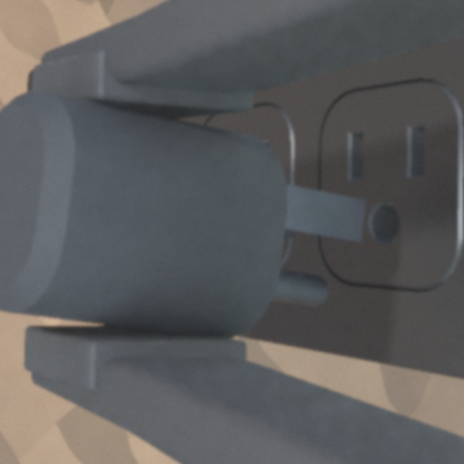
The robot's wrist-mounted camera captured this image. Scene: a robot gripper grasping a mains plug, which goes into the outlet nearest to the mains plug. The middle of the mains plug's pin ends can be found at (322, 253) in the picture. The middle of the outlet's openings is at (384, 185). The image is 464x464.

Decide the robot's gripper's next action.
Swing the mains plug's back end 6 degrees toward the bottom of the picture and 8 degrees further from the camera, pivoting on its leading end. Move the mains plug 0.0109 m toward the top of the picture and 0.0019 m further from the camera. Then guide it straight in.
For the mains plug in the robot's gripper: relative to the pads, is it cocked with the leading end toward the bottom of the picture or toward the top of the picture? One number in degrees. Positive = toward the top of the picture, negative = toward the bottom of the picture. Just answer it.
-6
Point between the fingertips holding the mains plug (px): (100, 219)
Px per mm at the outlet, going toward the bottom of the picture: 6.3
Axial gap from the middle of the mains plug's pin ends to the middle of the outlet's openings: 0.0124 m
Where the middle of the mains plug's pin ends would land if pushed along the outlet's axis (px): (391, 255)
